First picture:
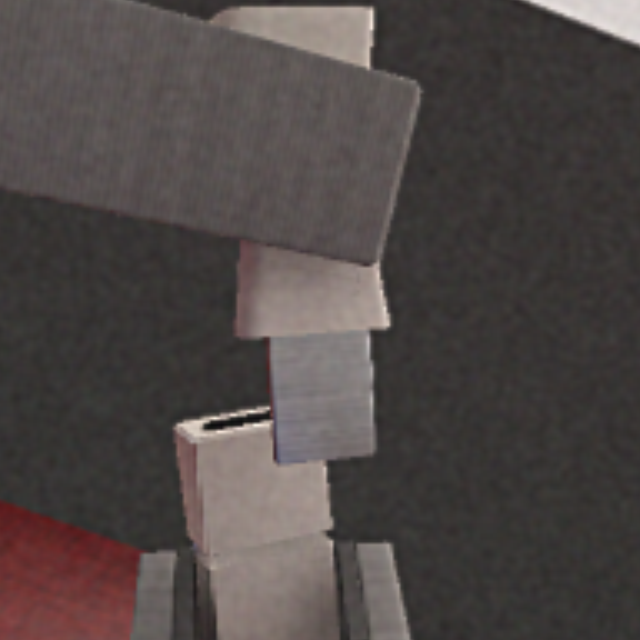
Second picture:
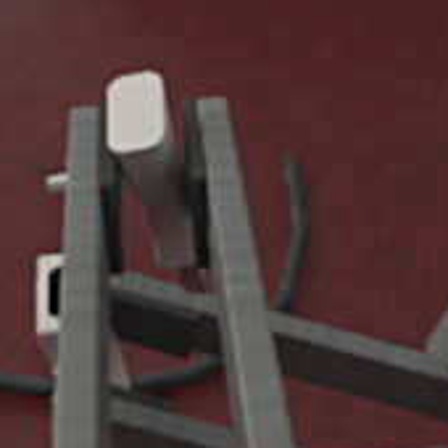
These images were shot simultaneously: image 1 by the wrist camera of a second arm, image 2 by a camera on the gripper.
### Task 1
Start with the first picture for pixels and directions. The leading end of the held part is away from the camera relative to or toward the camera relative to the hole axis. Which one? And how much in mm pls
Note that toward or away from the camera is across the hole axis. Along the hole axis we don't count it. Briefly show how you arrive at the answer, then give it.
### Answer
The first picture: tip at (320, 457), hole at (246, 419)
The second picture: tip at (194, 271), hole at (62, 291)
Let g be the gap along the axis, d the offset away from the first picture's camera, and s the offset to the right in the first picture
s ≈ 5.6 mm
In the first picture it looks -3.4 mm out along the axis: 0.97 g + 0.24 d - 0.01 s = -3.4
In the second picture it looks 16.6 mm across the axis (right is positive): -0.81 d + 0.58 s = 16.6
Solving: g = 0.6 mm, d = -16.5 mm
So: 16.5 mm toward

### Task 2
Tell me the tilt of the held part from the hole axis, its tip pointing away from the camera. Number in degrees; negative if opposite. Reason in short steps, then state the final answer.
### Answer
If it were straight, the held part would be seen about 74° from end-on
It's seen about 82° from end-on
Its rear end leans 82 - 74 = 8° away from the camera, so its tip points toward the camera
So: -8
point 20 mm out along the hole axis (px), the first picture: (218, 181)
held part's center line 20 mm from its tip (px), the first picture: (302, 179)
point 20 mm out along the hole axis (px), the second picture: (29, 204)
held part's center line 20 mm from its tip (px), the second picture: (158, 174)
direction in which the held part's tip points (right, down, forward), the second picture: [0.21, 0.66, 0.72]
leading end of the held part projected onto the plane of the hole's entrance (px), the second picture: (194, 273)
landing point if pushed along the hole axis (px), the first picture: (320, 464)
